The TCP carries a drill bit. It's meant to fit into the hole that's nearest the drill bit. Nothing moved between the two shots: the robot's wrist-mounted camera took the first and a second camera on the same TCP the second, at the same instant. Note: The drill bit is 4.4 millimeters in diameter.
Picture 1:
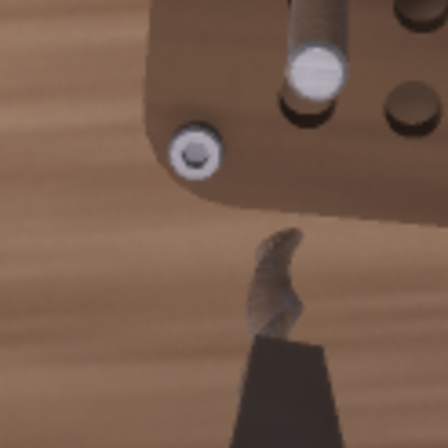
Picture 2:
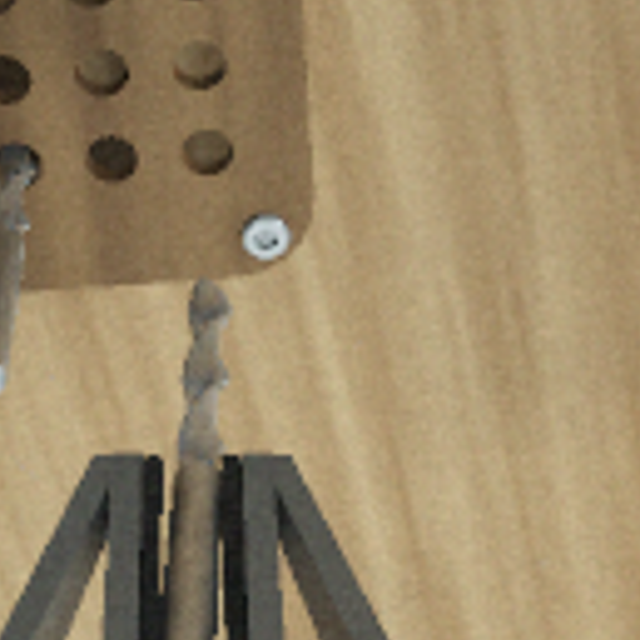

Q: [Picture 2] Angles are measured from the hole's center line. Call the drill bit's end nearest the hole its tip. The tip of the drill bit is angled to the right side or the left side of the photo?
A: It is angled to the right side.

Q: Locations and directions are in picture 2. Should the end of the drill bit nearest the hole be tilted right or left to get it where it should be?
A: left

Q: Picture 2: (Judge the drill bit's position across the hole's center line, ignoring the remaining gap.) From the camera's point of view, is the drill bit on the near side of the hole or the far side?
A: The far side.
